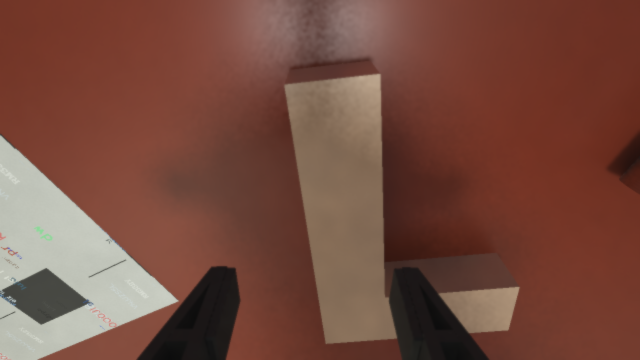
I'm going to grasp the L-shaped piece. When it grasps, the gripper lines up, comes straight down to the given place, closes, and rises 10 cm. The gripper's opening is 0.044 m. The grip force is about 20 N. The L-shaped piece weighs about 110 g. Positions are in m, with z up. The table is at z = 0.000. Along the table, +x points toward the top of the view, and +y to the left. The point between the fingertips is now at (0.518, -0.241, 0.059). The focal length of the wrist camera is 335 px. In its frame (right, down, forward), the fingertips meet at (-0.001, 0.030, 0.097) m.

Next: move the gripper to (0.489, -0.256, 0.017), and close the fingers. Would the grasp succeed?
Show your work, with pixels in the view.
Open fingertips: (298, 257) and (398, 258)
Their height above the table: 0.017 m
Way in: clear.
The fingers overlap it by 0.006 m from their tips.
Width at the pads: 0.031 m
Once gripped, the pads press on it about 5° from head-on.
Weight: about 110 g
Center of mass: (378, 249), 0.014 m horizontally from the middle of where it's gripped
The pads can hold that.
Answer: Yes
